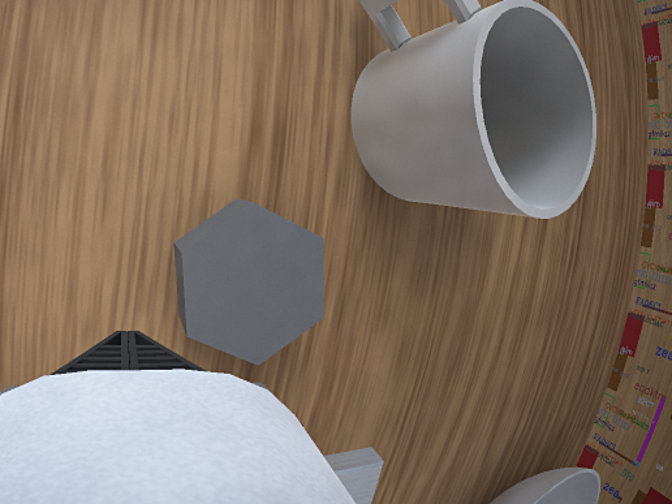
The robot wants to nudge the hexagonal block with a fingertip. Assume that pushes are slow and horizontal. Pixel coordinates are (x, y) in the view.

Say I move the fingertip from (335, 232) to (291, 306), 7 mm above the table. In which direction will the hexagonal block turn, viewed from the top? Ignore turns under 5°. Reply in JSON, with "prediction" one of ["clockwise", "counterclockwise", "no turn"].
{"prediction": "clockwise"}
